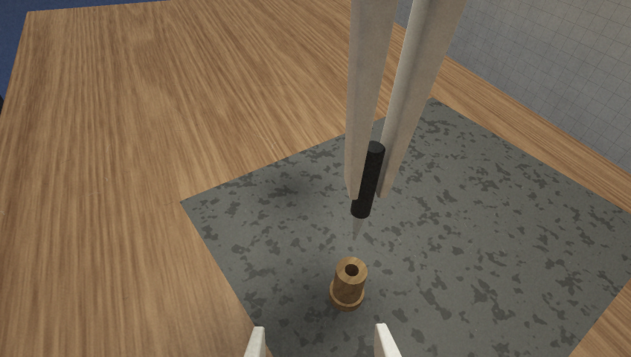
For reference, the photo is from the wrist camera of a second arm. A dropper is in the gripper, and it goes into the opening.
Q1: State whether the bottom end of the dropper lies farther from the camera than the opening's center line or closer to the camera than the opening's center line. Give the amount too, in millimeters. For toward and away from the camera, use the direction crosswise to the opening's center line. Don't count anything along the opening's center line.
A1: 2.7 mm farther
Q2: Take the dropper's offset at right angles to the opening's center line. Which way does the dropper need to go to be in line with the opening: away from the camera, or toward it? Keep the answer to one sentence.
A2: It needs to go toward the camera.
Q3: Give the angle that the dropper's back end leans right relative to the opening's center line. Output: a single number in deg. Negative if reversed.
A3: -0.3
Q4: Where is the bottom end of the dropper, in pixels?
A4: (354, 239)
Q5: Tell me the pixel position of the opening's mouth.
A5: (351, 270)
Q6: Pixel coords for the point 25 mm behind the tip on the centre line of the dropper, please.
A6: (359, 212)
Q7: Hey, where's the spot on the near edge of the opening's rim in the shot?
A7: (350, 276)
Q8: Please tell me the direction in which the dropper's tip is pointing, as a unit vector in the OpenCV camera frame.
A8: [-0.05, 0.72, 0.69]
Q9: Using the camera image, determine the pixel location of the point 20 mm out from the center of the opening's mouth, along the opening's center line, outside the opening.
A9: (356, 252)
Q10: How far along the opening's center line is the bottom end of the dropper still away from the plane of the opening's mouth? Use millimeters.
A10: 28.4 mm
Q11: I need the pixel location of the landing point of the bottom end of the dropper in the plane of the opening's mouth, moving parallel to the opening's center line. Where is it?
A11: (348, 265)
